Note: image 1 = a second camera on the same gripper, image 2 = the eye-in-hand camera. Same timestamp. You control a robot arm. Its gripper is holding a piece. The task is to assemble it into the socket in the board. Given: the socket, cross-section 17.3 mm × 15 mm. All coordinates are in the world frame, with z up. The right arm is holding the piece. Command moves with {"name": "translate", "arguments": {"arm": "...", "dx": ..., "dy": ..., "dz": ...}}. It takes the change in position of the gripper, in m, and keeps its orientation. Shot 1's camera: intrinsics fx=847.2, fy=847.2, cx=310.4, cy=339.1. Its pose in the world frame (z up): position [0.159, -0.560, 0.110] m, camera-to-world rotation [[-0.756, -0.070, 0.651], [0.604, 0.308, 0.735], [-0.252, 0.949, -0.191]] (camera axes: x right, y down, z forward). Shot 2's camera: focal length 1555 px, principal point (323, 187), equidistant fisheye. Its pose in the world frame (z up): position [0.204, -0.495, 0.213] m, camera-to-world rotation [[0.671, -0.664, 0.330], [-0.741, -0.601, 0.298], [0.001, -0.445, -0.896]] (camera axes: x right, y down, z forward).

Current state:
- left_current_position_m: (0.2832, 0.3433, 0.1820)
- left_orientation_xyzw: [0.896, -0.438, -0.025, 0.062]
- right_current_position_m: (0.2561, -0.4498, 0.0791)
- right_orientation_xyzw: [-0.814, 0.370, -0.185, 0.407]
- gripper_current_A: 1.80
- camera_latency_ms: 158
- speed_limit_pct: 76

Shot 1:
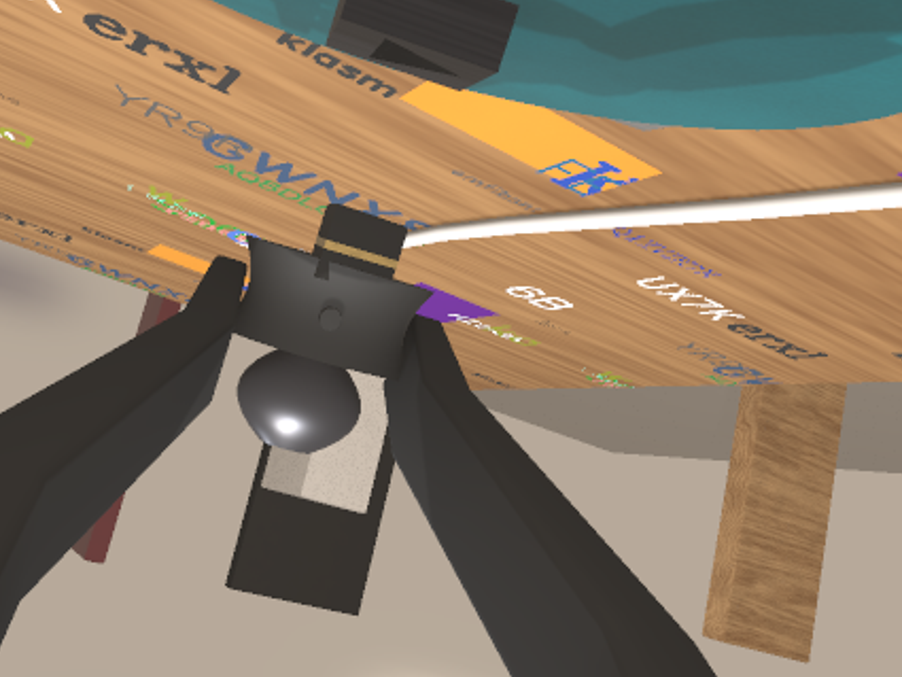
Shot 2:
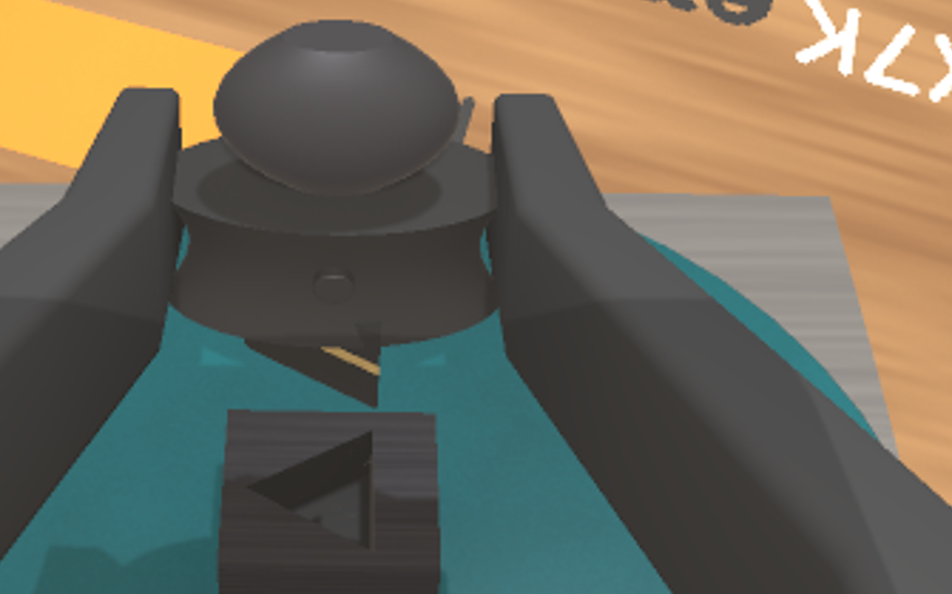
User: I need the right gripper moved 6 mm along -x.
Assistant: {"name": "translate", "arguments": {"arm": "right", "dx": -0.0060, "dy": 0.0000, "dz": 0.0000}}

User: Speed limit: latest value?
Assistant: 76%
